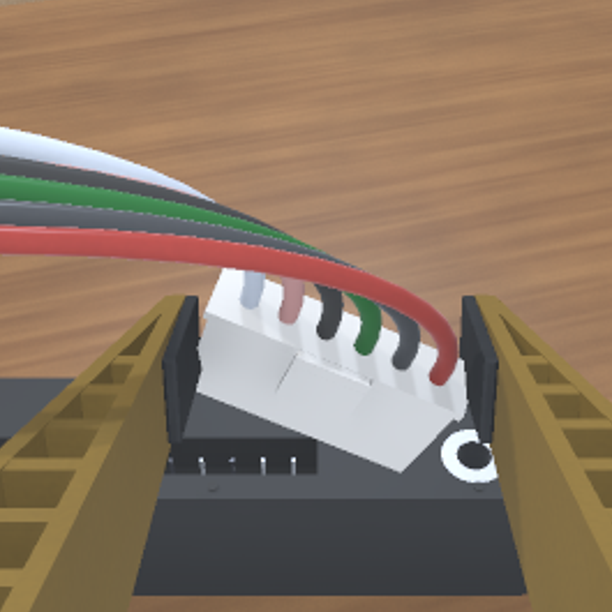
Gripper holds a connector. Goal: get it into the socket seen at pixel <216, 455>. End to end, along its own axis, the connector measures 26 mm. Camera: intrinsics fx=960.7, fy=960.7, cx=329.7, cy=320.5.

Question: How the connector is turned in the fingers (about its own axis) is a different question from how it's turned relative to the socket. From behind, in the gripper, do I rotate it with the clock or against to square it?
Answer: against
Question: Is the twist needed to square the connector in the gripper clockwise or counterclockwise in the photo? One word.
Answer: counterclockwise
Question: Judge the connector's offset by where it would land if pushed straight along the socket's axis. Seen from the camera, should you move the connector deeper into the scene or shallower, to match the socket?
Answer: Deeper
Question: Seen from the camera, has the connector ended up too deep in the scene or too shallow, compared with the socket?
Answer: Too shallow
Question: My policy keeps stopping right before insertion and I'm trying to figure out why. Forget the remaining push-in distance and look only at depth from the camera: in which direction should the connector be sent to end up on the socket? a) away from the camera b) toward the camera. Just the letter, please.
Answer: a
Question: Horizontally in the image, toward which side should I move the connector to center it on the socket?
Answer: The left.
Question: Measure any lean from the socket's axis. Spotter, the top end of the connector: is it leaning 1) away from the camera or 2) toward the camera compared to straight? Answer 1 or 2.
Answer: 2
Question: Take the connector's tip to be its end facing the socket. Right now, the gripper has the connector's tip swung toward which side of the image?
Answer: Left
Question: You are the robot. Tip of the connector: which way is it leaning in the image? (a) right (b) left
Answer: b
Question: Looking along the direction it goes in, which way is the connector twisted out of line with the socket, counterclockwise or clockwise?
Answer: It's twisted 14.2° clockwise out of line.
